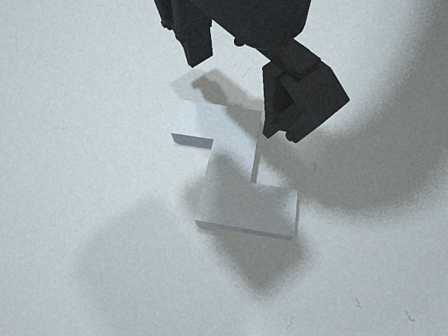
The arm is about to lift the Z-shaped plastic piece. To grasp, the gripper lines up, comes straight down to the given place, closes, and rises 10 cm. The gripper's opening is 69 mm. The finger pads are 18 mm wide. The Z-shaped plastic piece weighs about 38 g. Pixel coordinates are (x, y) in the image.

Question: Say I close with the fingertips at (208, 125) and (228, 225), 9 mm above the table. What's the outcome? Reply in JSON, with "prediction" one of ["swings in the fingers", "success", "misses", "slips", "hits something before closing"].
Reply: {"prediction": "hits something before closing"}
